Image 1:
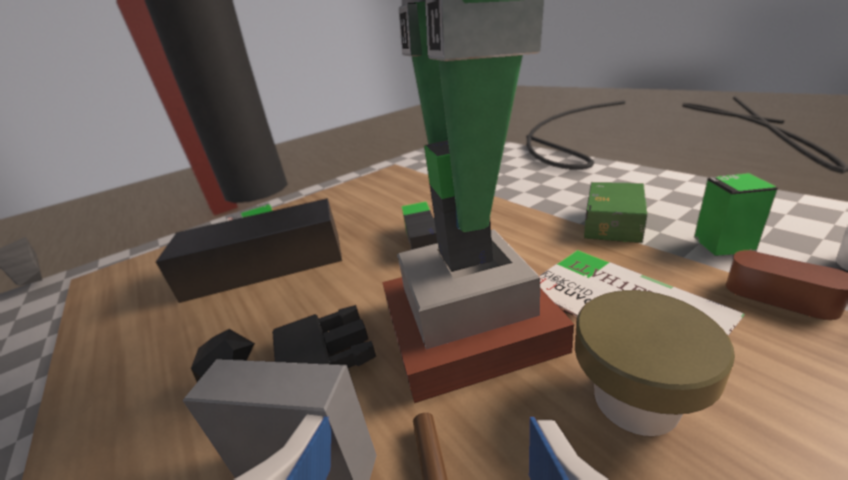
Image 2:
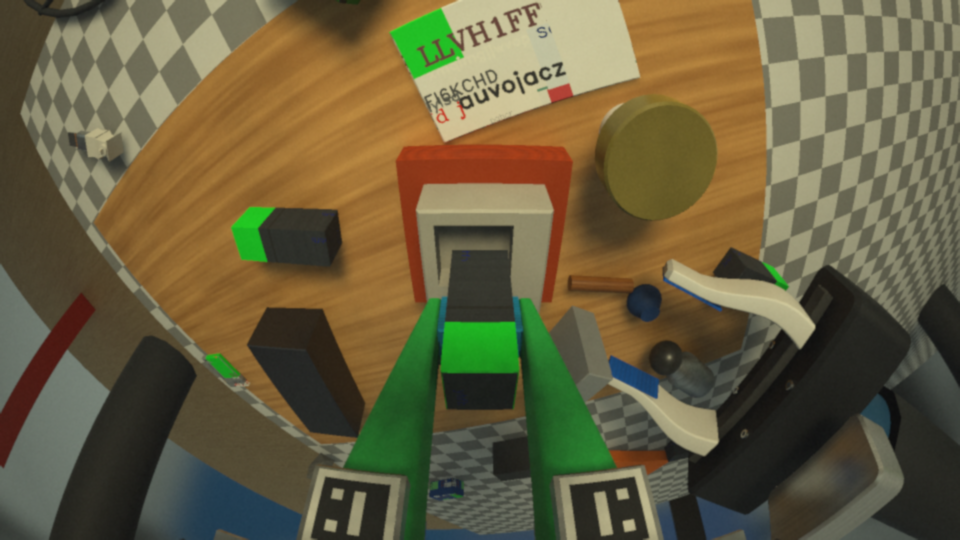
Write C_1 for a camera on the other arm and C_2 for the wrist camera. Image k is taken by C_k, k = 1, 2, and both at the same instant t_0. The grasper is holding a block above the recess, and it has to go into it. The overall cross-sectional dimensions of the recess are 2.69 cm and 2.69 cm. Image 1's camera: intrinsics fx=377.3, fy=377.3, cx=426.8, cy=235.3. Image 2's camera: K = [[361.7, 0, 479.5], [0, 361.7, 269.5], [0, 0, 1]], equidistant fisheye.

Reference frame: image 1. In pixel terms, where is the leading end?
(464,256)
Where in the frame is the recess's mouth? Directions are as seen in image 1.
(472,255)
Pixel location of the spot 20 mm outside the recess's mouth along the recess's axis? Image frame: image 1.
(469,216)
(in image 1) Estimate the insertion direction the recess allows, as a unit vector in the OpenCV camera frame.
[0.13, 0.87, 0.48]
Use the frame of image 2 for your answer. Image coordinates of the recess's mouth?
(474,257)
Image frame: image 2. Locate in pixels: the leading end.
(480,270)
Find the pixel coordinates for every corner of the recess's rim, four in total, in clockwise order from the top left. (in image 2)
(433,225), (513,225), (509,286), (438,286)
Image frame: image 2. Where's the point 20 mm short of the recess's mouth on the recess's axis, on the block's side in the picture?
(473,296)
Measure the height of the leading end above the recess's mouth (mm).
2 mm
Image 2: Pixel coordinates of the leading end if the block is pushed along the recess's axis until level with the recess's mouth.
(480,267)
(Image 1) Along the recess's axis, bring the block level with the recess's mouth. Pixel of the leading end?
(465,260)
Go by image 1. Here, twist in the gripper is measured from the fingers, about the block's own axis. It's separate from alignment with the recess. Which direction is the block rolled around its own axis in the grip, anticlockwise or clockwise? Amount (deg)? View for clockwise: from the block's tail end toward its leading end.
0°
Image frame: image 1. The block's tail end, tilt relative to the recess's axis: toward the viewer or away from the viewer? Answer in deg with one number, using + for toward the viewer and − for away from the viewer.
0
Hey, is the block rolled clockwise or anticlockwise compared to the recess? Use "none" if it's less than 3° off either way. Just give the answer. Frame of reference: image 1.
none
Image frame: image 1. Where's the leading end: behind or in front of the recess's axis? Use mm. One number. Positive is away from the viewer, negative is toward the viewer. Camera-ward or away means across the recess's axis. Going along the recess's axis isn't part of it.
-3
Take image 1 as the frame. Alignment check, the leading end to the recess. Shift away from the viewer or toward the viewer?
away
